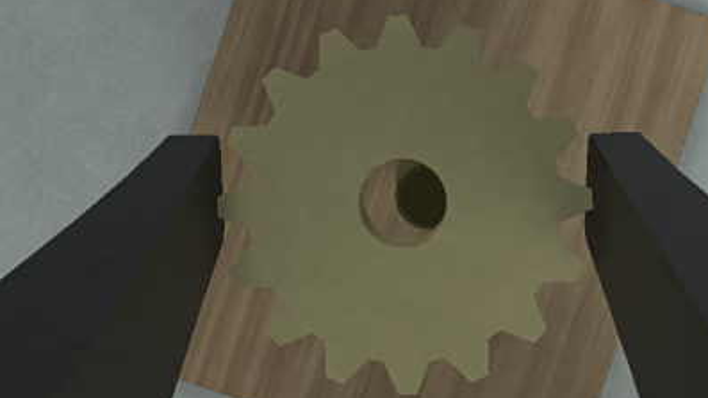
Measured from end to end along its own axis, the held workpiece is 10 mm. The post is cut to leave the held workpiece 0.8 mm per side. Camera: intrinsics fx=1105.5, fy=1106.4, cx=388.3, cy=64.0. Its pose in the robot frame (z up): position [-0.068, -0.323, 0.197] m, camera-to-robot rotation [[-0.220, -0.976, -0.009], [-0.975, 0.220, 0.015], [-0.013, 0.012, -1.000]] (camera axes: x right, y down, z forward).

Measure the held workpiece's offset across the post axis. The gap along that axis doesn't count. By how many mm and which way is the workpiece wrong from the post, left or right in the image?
3.2 mm left
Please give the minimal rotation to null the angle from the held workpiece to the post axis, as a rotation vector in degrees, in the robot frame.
[1, -5, 0]
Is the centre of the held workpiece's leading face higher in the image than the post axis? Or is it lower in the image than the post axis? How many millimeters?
higher, 1.3 mm
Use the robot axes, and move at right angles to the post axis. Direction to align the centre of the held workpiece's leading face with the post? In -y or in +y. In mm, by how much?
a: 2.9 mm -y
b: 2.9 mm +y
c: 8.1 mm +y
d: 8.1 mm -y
a
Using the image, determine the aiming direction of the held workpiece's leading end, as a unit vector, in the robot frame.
[-0.08, -0.03, -1.00]
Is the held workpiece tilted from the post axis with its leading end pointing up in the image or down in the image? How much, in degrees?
down, 4°
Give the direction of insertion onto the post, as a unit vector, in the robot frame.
[0.00, 0.00, -1.00]
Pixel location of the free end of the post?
(428, 197)
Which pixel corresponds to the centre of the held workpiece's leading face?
(405, 198)
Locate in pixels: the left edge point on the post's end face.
(399, 197)
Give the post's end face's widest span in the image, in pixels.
57 px
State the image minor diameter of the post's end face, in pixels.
56 px
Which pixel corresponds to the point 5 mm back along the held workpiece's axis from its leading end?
(404, 200)
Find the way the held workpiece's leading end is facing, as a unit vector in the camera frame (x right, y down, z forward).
[0.06, 0.06, 1.00]
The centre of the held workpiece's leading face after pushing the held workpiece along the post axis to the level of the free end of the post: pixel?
(405, 188)
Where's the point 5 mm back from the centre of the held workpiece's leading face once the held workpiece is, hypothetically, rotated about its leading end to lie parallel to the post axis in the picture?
(406, 203)
